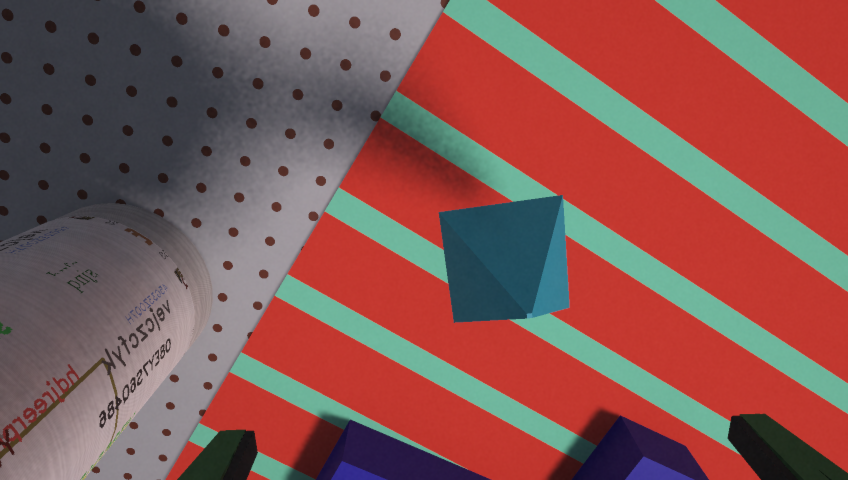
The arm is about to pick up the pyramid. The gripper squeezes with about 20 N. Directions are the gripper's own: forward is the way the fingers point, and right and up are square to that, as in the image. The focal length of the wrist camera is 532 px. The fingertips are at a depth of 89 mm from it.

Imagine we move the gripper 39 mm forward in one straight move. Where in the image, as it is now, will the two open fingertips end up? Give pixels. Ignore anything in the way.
(304, 330) and (638, 319)

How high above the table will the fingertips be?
46 mm

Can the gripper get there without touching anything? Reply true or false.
true

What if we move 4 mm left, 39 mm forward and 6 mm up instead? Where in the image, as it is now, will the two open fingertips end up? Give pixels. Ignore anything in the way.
(286, 308) and (624, 297)

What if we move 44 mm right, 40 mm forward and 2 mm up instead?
(487, 313) and (821, 303)

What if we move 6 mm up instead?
(252, 411) and (733, 396)

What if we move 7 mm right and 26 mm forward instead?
(323, 359) and (694, 347)

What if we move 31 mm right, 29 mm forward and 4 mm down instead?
(438, 363) and (795, 352)

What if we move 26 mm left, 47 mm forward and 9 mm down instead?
(213, 350) and (521, 340)
